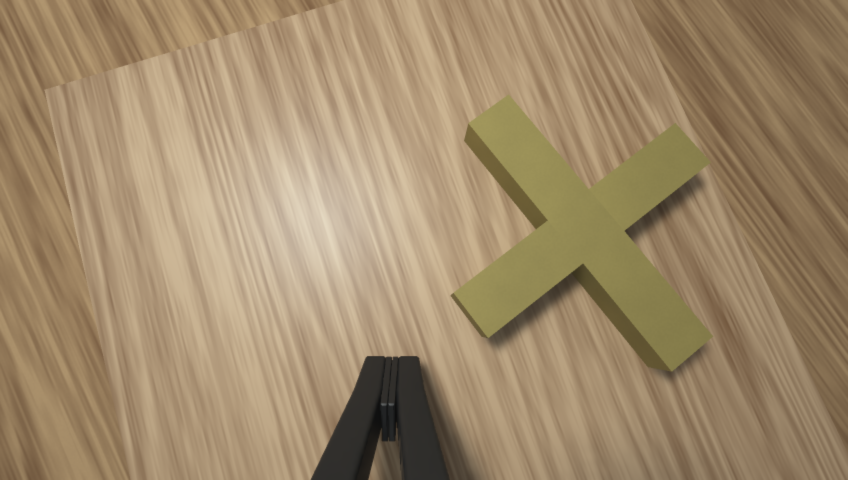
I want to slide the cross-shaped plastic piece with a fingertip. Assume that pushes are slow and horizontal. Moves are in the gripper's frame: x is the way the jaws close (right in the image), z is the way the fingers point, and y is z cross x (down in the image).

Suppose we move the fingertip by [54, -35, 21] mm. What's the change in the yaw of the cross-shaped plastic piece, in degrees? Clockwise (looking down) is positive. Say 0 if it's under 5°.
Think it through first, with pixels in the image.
The push goes from [392, 373] to [529, 268].
In the image, it goes mostly right.
The center of mass is at [578, 230].
The push's line passes through the center of mass.
Pushing right, through the center of mass, slides it with almost no turn.
Answer: 0
